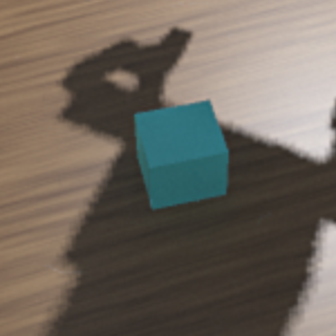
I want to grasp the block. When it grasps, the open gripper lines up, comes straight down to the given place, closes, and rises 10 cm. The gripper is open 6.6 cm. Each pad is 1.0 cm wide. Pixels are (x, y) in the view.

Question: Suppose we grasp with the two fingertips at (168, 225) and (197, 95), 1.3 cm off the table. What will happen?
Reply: It's held firmly, and lifts cleanly.
